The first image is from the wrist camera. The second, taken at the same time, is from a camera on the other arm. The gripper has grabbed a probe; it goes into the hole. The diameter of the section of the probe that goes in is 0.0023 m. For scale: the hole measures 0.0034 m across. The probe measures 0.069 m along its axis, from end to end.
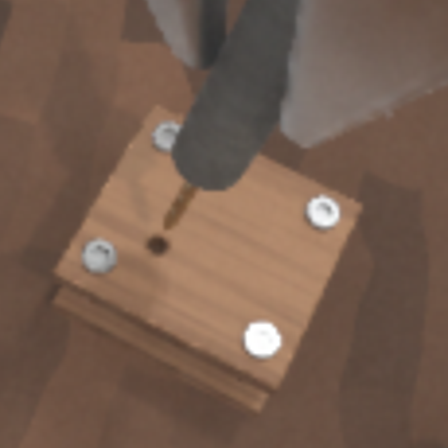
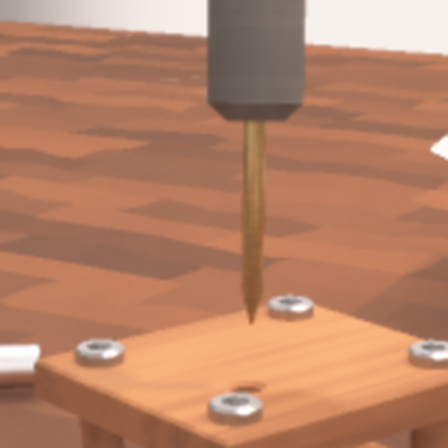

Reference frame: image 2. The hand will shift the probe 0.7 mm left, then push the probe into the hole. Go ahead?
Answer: No. Tilt the probe's top 9° to the near side, pivoting on its tip. Then make that move, and push it straight in.
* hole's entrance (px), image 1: (157, 243)
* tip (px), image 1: (165, 230)
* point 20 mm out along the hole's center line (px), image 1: (170, 192)
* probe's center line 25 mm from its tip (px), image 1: (210, 153)
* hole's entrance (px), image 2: (246, 386)
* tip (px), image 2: (251, 325)
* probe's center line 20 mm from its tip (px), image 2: (254, 140)
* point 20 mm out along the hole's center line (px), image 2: (244, 208)
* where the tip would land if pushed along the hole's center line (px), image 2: (252, 385)
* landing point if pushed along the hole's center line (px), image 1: (160, 246)
